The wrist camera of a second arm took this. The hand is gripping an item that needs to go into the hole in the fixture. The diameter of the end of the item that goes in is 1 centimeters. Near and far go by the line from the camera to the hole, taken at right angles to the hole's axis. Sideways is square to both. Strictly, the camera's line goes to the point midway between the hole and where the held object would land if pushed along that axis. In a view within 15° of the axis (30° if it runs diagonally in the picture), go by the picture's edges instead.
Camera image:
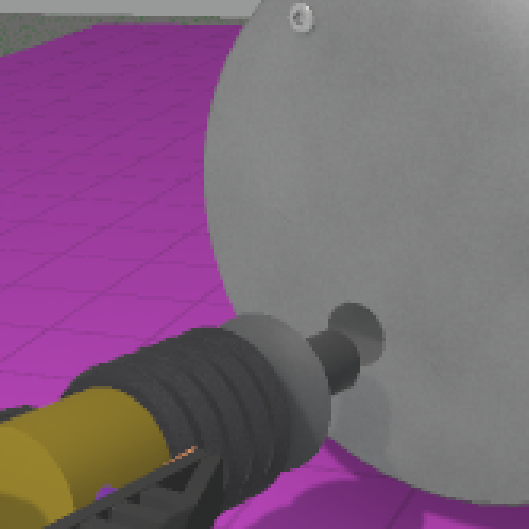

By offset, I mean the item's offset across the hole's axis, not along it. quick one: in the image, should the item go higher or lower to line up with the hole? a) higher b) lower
a

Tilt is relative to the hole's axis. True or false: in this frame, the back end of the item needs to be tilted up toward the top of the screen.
False

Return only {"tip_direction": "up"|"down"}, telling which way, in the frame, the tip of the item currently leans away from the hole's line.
{"tip_direction": "down"}

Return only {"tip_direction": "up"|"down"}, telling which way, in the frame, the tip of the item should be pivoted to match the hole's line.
{"tip_direction": "up"}

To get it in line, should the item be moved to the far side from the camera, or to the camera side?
To the far side from the camera, 3.3 mm.

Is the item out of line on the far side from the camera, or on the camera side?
On the camera side, 3.3 mm.

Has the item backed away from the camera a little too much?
No

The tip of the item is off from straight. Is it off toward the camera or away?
away
